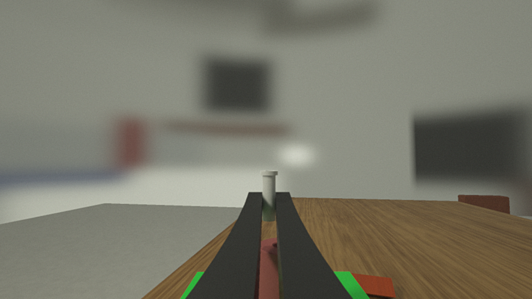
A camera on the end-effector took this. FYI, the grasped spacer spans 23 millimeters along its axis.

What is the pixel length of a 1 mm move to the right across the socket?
2.1
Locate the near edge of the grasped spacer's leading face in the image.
(268, 221)
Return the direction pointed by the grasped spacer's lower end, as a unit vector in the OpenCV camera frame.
[0.00, 1.00, -0.05]
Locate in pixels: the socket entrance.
(280, 244)
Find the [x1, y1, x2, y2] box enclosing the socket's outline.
[272, 242, 288, 247]
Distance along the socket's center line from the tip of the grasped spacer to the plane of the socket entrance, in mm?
12 mm
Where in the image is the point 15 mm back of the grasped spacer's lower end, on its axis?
(269, 188)
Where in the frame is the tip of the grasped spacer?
(269, 219)
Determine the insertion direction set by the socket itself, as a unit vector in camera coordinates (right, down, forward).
[0.00, 1.00, -0.05]
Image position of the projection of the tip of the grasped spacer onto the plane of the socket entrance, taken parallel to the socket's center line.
(269, 244)
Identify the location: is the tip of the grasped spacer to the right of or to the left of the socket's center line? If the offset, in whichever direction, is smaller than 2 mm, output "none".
left
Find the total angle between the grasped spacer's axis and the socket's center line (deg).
0
